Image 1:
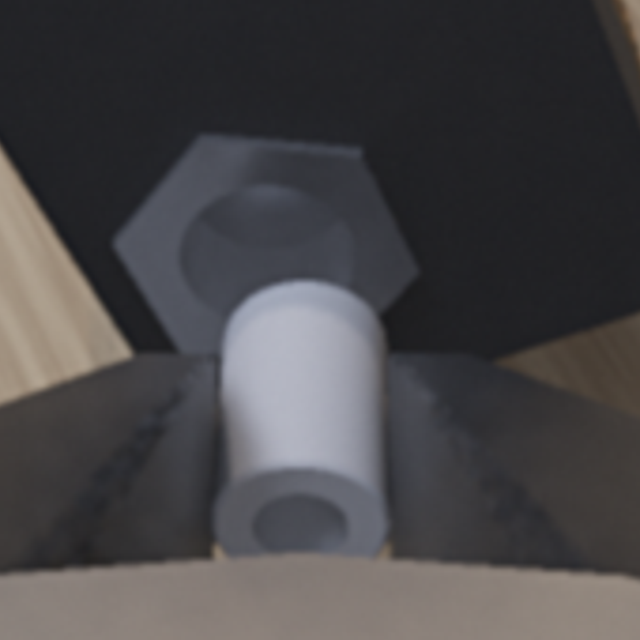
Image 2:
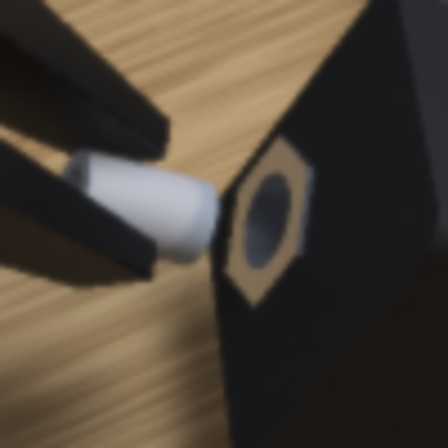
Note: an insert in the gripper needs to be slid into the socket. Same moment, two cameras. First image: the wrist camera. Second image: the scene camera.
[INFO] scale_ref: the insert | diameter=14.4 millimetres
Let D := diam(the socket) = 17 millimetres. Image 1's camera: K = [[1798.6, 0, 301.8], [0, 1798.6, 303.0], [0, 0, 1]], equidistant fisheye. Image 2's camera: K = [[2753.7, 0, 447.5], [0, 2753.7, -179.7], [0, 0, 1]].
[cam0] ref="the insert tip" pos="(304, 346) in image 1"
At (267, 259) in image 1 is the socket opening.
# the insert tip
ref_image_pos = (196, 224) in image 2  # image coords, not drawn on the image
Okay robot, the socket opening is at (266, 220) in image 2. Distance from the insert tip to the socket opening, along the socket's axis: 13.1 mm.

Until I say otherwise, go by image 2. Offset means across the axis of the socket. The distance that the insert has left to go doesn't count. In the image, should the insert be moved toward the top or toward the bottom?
Top
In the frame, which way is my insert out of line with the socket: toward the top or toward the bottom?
bottom
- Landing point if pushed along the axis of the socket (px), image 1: (305, 258)
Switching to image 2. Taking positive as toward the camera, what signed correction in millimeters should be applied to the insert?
-1.3 mm
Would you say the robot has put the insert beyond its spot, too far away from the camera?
No
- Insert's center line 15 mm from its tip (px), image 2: (116, 202)
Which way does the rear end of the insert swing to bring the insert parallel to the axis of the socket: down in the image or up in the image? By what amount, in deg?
Down, 1.0°
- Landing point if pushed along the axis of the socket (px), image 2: (264, 240)
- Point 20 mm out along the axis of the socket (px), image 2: (161, 194)
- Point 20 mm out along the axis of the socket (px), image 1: (263, 398)
